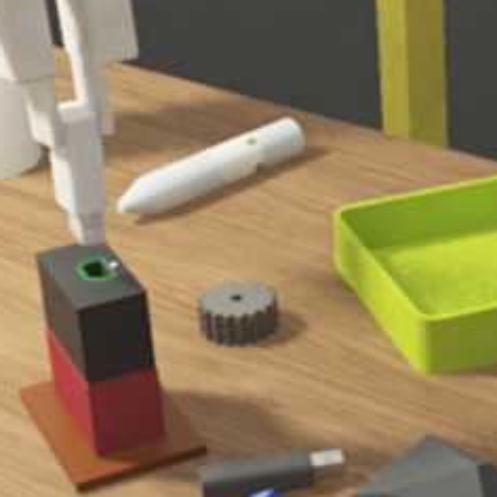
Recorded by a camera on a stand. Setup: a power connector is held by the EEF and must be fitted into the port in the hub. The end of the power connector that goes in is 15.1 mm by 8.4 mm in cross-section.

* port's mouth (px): (95, 269)
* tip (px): (87, 237)
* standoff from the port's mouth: 16 mm
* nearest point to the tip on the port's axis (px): (90, 231)
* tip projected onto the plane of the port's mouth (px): (93, 276)
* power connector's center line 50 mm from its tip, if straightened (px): (71, 114)

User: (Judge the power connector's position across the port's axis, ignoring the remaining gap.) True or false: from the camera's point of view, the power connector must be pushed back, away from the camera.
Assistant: True

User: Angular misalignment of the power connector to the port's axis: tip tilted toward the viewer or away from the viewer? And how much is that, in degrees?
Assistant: toward, 1°
